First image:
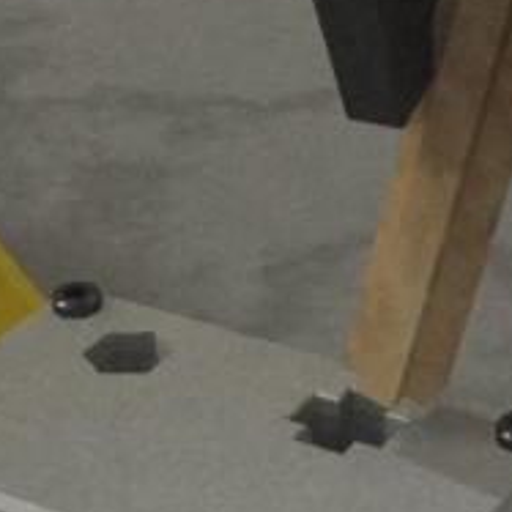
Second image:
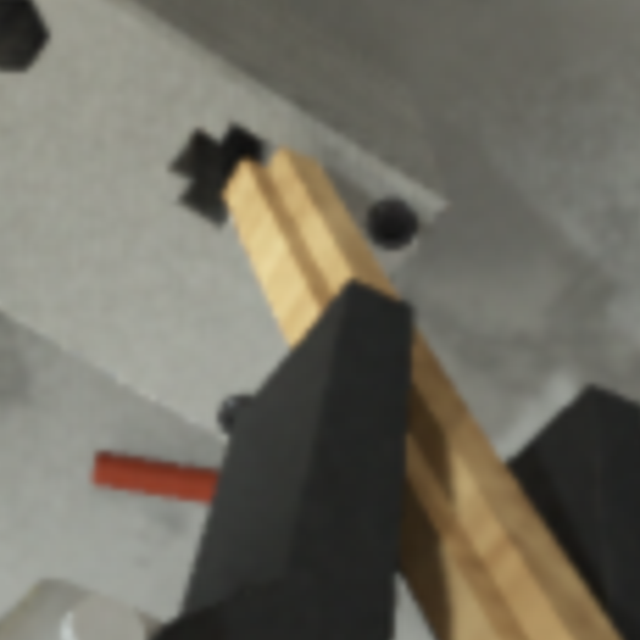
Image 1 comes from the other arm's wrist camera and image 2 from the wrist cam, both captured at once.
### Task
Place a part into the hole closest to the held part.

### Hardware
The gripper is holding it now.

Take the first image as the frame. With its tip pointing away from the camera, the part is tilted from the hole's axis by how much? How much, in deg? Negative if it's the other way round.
8
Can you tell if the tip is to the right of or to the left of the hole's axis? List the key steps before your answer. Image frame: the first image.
Tip at [393, 379], hole at [347, 419]
Gap along the axis ≈ 4.7 mm
Pushed straight in, it lands at [394, 414]
Its miss has a component of 47.6 px to the right
Scale that way ≈ 8.61 px/mm
Offset = 47.6 / 8.61 = 5.5 mm
So: Right
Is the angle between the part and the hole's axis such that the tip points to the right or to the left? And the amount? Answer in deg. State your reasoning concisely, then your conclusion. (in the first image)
Tip at [393, 379]
30 mm back along its center line: [458, 152]
If it were straight, that would be at [386, 125]
The difference has a component of 70.9 px to the right
At about 9.58 px/mm, that's 70.9 / 9.58 = 7.4 mm
Its tail end leans asin(7.4 / 30) = 14° that way, so its tip points to the left
So: 14° left
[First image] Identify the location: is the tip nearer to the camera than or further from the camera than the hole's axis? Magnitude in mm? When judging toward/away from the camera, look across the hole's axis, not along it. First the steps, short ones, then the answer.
The first image: tip at [393, 379], hole at [347, 419]
The second image: tip at [274, 189], hole at [227, 177]
Let g be the gap along the axis, d the offset away from the first image's camera, and s the offset to the right in the first image
s ≈ 5.5 mm
In the first image it looks 4.2 mm out along the axis: 0.85 g + 0.53 d - 0.01 s = 4.2
In the second image it looks 1.1 mm out along the axis: 0.37 g - 0.93 d - 0.05 s = 1.1
Solving: g = 4.7 mm, d = 0.4 mm
So: 0.4 mm further
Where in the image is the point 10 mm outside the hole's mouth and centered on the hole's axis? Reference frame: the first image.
[343, 341]
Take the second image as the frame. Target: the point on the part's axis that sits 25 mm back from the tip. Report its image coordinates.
[338, 313]
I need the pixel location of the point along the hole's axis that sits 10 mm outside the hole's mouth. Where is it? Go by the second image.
[225, 210]
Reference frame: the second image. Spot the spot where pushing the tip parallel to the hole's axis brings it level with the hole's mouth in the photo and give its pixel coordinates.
[273, 174]
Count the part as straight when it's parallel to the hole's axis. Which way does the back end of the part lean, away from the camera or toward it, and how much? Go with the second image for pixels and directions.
Away from the camera, 8 degrees.
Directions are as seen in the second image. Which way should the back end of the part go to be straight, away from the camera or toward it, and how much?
Toward the camera, 8 degrees.
